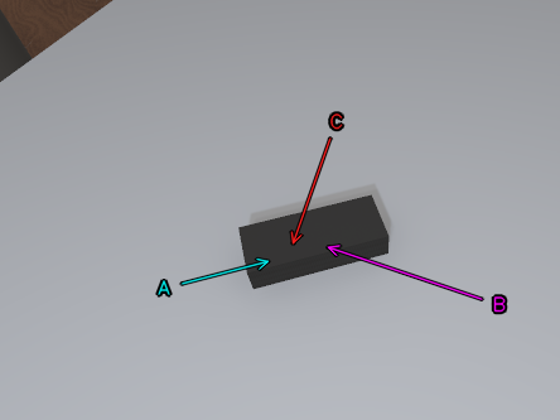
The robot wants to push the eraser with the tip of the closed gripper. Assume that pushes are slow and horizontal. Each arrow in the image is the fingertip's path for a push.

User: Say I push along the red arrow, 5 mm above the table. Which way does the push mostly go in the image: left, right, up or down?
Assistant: down

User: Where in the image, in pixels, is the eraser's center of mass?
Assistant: [314, 240]

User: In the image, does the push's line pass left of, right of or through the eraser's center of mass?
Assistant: Left of it

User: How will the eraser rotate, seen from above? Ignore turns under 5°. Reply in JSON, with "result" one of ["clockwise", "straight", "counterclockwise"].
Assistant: {"result": "counterclockwise"}
